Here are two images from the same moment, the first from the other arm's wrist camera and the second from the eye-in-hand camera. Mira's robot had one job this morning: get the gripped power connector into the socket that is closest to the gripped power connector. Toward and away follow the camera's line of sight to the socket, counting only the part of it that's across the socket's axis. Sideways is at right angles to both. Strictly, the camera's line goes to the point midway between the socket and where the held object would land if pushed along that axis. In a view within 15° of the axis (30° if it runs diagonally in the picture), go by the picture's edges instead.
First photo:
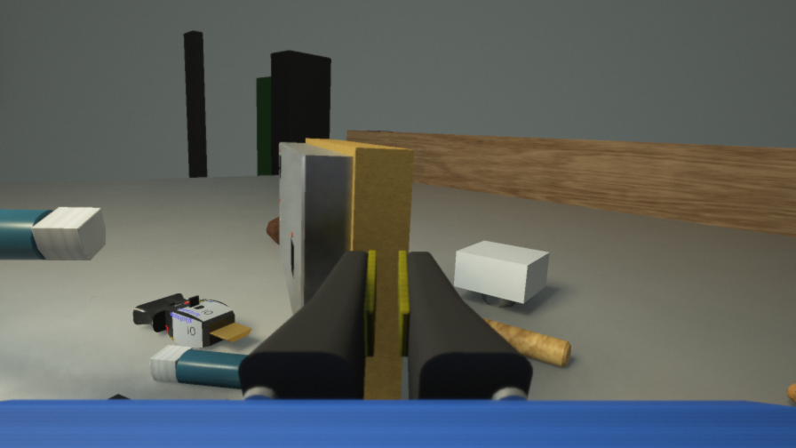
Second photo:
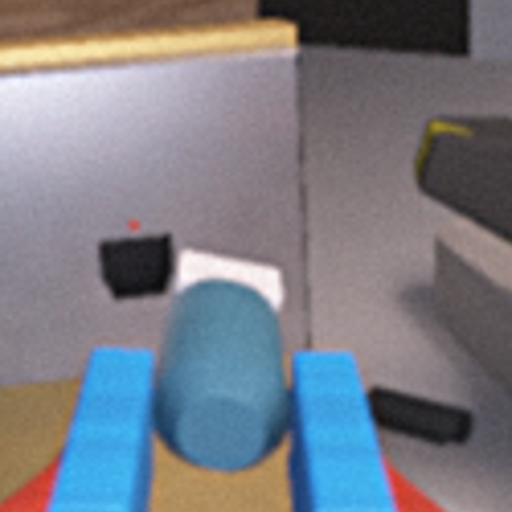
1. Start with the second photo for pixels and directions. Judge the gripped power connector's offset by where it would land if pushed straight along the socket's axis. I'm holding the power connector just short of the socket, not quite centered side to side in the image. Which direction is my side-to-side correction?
Leftward.

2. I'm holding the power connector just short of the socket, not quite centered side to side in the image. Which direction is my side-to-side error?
Rightward.

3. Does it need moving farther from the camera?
Yes.

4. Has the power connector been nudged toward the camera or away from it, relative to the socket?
Toward it

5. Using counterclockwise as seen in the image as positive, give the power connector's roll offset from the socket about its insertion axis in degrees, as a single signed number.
-15

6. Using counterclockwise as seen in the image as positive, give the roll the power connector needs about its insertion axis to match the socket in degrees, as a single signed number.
15

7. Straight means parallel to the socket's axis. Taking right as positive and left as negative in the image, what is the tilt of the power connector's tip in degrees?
10°

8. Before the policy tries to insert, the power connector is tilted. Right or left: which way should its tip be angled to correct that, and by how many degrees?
Left, 10 degrees
